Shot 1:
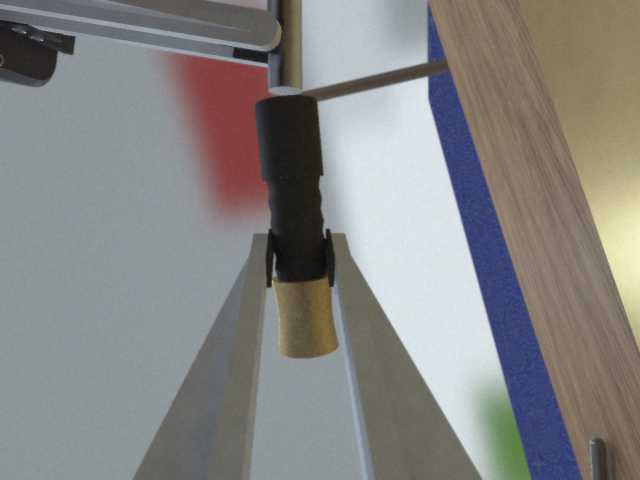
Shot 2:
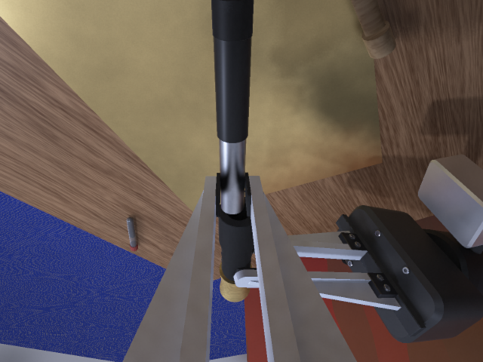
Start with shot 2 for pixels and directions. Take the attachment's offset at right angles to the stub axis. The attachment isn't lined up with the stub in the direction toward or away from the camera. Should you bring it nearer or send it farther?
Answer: Nearer
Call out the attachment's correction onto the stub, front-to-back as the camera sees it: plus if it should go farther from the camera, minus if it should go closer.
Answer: -1.0 mm
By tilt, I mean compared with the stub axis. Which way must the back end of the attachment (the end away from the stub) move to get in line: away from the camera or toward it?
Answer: Toward it
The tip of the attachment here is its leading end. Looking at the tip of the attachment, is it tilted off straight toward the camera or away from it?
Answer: Toward
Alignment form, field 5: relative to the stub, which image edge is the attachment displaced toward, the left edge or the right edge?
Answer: Right edge
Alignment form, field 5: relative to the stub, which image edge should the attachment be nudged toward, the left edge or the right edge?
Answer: Left edge
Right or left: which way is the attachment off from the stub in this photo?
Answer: It's off to the right.
